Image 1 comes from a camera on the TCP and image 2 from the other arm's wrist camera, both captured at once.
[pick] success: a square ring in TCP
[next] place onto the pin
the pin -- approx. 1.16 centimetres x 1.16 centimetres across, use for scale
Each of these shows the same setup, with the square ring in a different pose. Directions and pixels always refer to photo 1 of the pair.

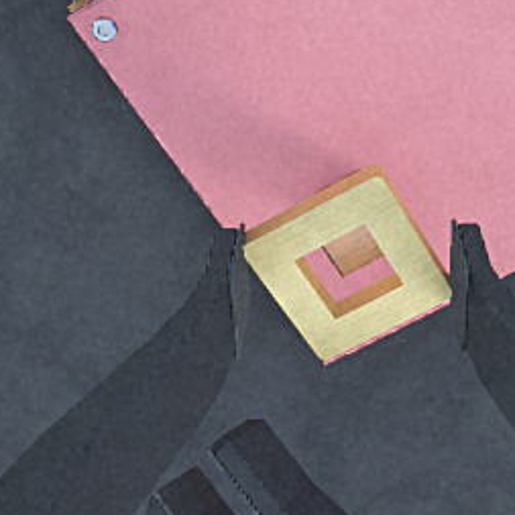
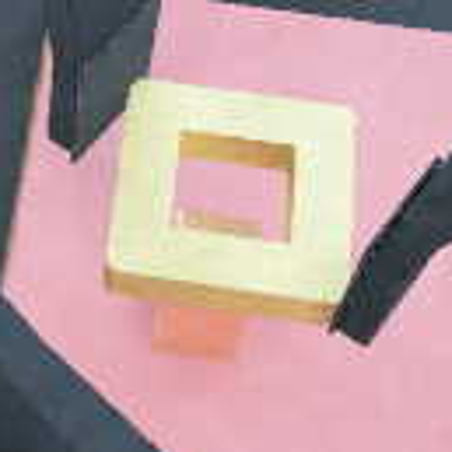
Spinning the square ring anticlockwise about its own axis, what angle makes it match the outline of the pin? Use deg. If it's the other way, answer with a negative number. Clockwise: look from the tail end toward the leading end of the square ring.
0
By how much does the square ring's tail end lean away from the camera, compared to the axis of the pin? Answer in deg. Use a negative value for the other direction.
0
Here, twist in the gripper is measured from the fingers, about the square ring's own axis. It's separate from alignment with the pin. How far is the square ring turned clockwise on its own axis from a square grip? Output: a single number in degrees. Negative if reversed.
-29

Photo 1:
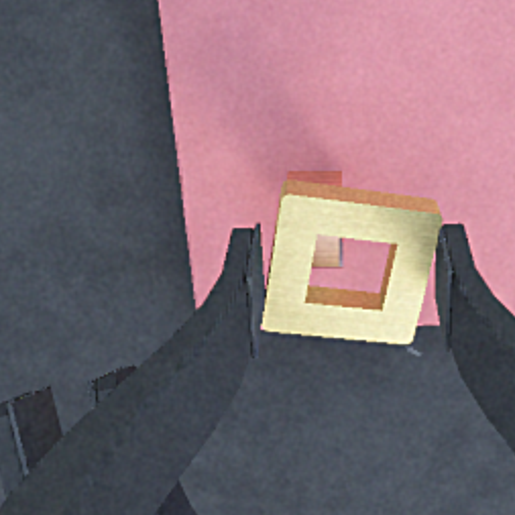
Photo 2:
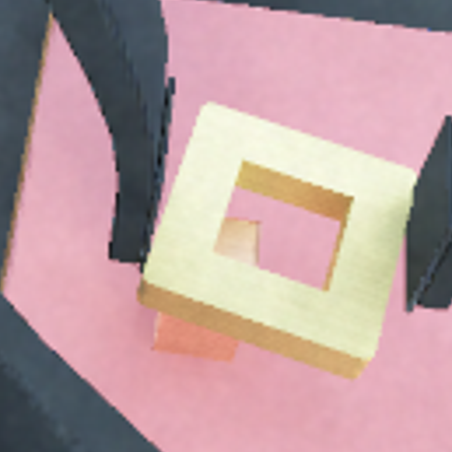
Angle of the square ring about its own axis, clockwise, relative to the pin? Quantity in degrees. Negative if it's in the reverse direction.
11
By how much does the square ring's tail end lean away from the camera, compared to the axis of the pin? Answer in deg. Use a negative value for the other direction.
0
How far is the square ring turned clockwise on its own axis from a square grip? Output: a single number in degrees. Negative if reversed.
11

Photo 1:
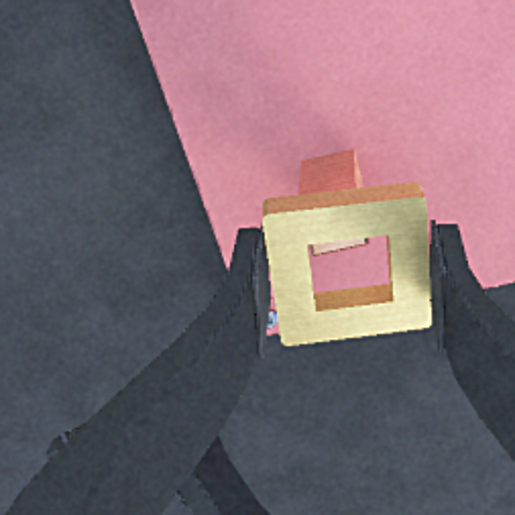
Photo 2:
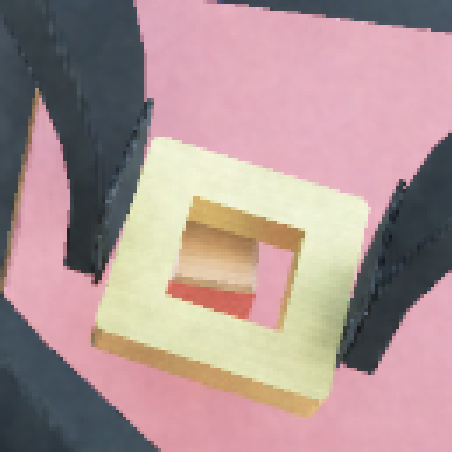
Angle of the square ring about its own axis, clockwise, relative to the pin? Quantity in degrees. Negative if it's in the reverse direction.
9
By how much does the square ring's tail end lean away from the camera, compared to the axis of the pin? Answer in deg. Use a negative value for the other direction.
2
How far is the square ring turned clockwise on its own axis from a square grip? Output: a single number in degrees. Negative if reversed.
-4

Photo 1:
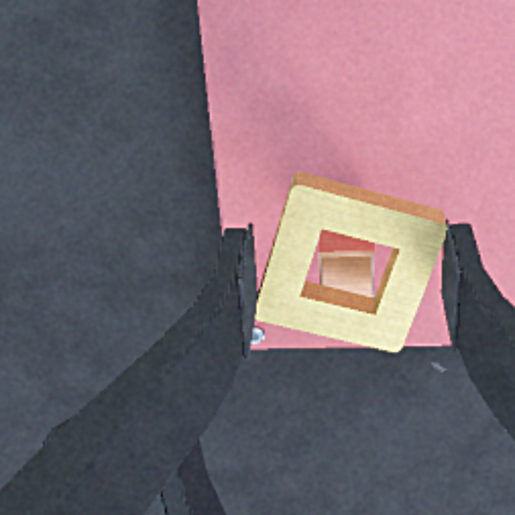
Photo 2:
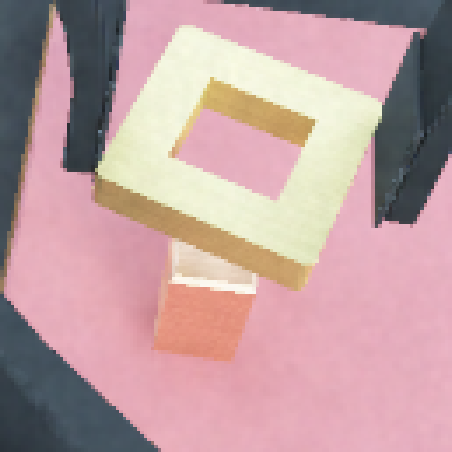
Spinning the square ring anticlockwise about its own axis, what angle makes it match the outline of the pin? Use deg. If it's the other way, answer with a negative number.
18
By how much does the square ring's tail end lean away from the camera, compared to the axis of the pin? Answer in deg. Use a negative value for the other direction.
-4
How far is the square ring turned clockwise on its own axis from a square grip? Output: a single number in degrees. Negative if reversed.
18
